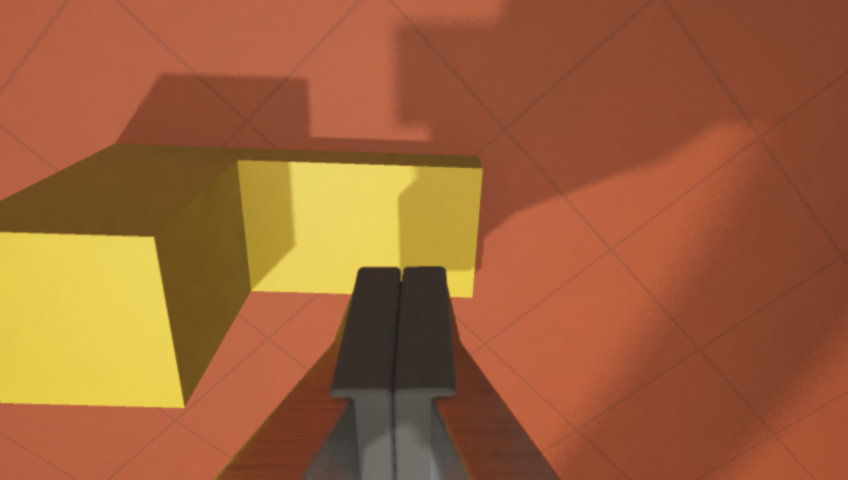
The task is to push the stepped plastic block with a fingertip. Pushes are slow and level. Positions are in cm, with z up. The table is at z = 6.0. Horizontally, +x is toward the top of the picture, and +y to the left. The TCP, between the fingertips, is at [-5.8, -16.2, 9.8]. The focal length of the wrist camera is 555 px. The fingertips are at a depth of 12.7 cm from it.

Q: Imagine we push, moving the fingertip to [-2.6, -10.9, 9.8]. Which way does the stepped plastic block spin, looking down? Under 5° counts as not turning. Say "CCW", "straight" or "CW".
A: CCW

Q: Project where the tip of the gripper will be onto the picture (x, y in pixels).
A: [143, 174]

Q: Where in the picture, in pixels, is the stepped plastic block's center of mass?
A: [206, 247]

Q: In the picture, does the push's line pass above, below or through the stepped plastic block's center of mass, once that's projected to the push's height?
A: Above it

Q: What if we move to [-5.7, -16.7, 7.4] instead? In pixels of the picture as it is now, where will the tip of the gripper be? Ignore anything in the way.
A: [422, 258]

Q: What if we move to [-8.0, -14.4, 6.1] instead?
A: [347, 308]

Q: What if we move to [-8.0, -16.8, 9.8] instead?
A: [429, 388]

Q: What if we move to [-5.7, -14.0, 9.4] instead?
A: [307, 297]

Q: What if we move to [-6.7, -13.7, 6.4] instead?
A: [320, 277]
